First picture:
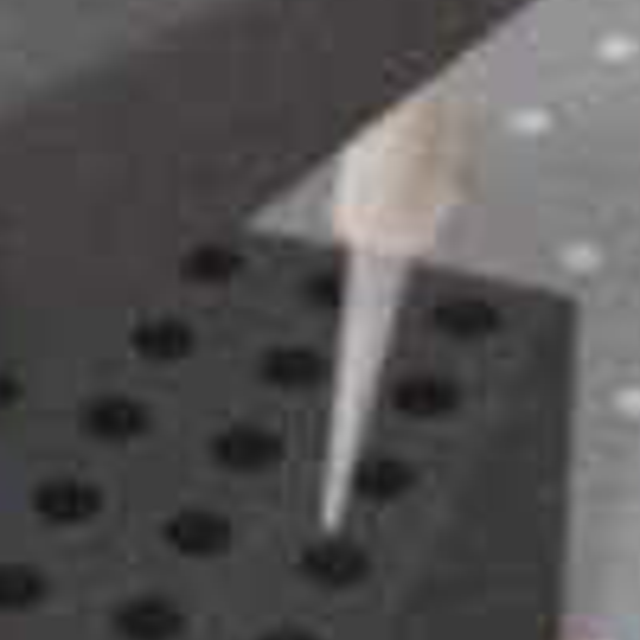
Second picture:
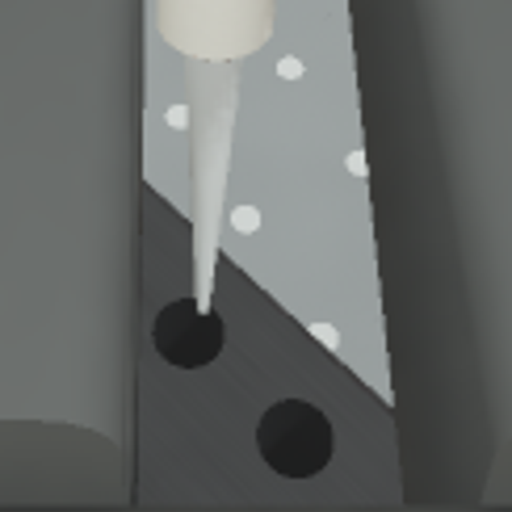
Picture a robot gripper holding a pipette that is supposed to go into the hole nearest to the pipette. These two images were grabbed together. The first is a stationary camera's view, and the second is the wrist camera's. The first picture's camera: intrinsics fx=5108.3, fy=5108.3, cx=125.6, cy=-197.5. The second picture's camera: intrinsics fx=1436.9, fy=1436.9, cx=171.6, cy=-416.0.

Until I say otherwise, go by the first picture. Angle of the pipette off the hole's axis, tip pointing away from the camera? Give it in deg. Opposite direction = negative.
-3
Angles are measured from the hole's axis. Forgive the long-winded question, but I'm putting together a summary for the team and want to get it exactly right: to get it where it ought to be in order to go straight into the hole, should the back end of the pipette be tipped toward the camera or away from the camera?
Toward
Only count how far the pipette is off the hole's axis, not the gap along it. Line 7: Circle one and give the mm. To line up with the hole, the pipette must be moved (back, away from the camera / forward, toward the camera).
Back, away from the camera, 2.0 mm
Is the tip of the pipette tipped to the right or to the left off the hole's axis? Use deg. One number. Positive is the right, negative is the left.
-8
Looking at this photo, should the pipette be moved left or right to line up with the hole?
It should be moved right.
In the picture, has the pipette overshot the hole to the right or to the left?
It has overshot to the left.
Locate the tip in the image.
[330, 524]
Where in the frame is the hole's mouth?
[336, 564]
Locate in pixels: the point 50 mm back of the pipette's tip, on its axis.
[402, 140]
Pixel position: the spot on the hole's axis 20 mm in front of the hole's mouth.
[339, 421]
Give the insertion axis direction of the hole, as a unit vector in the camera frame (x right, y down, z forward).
[0.01, 0.86, 0.51]
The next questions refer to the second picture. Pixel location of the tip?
[202, 308]
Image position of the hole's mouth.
[188, 332]
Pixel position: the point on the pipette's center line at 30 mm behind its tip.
[211, 93]
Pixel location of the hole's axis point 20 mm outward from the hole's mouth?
[191, 222]
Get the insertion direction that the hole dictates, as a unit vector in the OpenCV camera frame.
[-0.01, 0.85, 0.52]
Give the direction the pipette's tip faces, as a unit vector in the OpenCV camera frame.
[-0.02, 0.92, 0.39]
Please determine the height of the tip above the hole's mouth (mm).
7.3 mm
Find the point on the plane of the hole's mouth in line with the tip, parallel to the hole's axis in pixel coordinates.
[201, 346]
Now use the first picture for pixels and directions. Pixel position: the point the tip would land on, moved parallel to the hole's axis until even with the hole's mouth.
[329, 575]
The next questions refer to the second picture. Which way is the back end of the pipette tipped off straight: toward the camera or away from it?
The back end is tipped away from the camera.
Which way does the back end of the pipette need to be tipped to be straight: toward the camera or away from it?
The back end needs to be tipped toward the camera.
